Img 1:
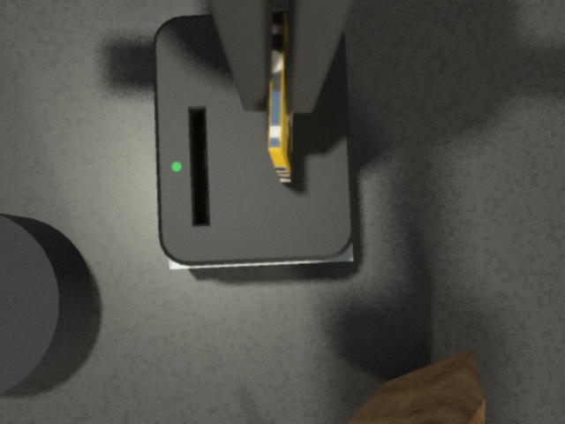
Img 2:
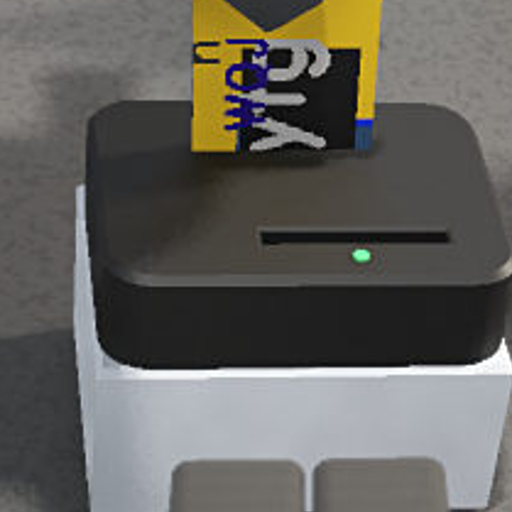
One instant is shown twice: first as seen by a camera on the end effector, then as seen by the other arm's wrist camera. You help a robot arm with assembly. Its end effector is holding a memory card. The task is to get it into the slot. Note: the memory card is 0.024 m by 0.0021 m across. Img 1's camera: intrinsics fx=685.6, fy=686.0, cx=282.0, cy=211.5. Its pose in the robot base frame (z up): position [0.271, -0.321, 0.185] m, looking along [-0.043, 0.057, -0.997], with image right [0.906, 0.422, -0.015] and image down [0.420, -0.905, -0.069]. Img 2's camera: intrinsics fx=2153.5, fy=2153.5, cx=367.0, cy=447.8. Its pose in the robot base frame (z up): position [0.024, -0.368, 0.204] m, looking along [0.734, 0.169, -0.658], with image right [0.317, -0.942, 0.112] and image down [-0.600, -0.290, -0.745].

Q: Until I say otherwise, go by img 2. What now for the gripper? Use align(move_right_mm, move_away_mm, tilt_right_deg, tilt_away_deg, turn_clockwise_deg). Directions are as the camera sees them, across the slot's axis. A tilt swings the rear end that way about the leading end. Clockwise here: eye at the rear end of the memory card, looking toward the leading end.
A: align(11.1, -17.2, 3, 3, -4)
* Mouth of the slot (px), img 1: (199, 165)
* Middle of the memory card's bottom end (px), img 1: (287, 126)
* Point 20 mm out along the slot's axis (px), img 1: (184, 151)
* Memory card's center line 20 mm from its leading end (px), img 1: (281, 99)
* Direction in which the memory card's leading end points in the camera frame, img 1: [0.06, 0.13, 0.99]
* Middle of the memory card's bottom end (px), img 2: (281, 146)
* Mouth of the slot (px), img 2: (355, 235)
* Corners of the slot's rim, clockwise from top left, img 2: (259, 228), (446, 228), (450, 241), (262, 242)
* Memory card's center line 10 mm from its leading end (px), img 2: (283, 85)
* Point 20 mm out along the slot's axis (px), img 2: (373, 104)
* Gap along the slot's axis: 1 mm
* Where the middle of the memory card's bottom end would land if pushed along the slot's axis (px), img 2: (281, 151)
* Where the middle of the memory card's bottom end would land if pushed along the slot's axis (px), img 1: (287, 127)
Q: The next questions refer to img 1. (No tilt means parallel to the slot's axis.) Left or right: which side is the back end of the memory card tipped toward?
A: Left
